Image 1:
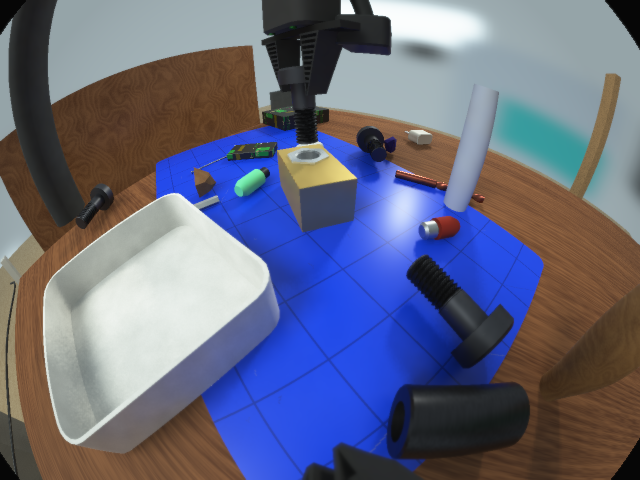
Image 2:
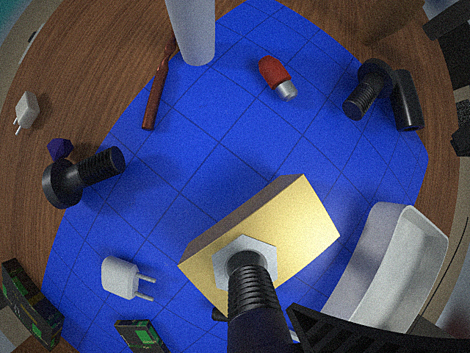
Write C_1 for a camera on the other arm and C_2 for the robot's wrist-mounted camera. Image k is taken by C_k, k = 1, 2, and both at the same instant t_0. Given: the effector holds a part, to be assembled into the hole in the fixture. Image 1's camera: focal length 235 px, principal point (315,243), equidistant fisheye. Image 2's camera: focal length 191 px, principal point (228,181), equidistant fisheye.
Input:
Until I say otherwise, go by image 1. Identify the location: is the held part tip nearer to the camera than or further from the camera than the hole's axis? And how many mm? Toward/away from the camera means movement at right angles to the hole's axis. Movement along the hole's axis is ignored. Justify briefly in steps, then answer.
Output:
Image 1: tip at (307,141), hole at (307,154)
Image 2: tip at (249,280), hole at (246,268)
Let g be the gap along the axis, d the offset away from image 1's camera, and s the offset to the right in image 1
s ≈ 0.0 mm
In image 1 it looks 11.8 mm out along the axis: 0.93 g + 0.37 d = 11.8
In image 2 it looks 0.0 mm across the axis (right is positive): -1.0 d - 0.07 s = 0.0
Solving: g = 12.7 mm, d = 0.0 mm
Answer: 0.0 mm

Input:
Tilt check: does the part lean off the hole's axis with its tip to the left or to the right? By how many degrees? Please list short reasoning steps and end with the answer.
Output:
Tip at (307,141)
50 mm back along its center line: (302,86)
If it were straight, that would be at (305,86)
The difference has a component of 2.7 px to the left
At about 1.25 px/mm, that's 2.7 / 1.25 = 2.2 mm
Its back end leans asin(2.2 / 50) = 3° that way, so its tip points to the right
Answer: Right, 3 degrees

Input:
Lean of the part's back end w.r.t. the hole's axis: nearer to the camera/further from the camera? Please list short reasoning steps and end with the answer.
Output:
If it were straight, the part would be seen about 71° from end-on
It's seen about 75° from end-on
Its back end leans 75 - 71 = 4° further from the camera, so its tip points nearer to the camera
Answer: Further

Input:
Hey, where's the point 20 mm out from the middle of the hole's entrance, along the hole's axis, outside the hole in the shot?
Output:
(307,133)

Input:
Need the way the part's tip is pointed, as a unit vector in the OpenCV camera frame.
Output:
[0.07, 0.77, 0.64]

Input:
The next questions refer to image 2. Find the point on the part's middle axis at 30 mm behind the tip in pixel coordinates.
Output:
(256,326)

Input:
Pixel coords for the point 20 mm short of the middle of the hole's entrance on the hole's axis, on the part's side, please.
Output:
(251,288)

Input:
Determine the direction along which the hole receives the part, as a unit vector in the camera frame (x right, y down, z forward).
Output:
[-0.04, 0.00, 1.00]

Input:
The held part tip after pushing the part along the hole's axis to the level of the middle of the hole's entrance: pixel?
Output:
(246,268)

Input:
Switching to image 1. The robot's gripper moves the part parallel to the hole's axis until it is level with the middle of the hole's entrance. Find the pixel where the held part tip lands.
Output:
(307,154)

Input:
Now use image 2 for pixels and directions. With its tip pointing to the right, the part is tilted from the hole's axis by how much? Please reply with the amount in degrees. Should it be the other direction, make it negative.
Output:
4

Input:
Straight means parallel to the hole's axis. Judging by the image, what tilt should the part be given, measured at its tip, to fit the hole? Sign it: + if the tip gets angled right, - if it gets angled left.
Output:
-4°

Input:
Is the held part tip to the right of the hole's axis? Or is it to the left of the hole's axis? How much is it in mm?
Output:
0.0 mm
